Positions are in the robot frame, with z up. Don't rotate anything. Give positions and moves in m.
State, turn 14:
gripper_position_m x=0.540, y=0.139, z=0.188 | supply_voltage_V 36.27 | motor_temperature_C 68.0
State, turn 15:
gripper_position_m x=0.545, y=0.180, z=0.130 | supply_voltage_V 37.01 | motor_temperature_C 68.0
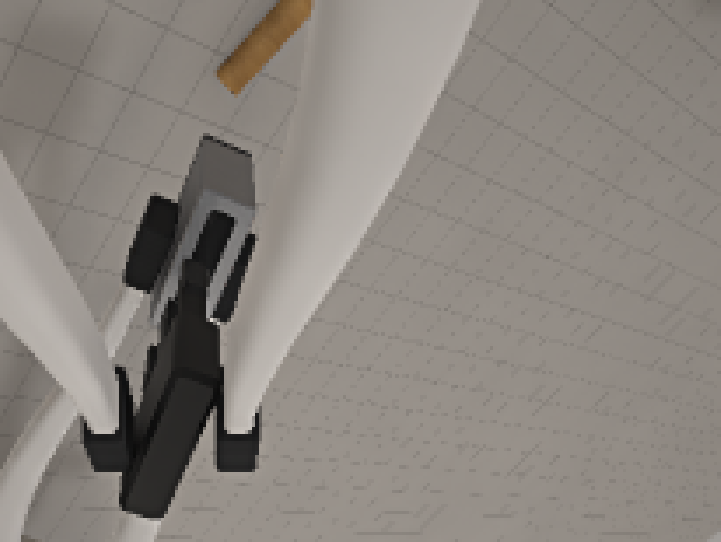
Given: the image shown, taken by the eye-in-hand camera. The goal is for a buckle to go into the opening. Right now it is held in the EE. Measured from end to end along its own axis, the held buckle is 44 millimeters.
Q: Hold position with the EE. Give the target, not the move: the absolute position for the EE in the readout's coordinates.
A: x=0.545, y=0.180, z=0.130
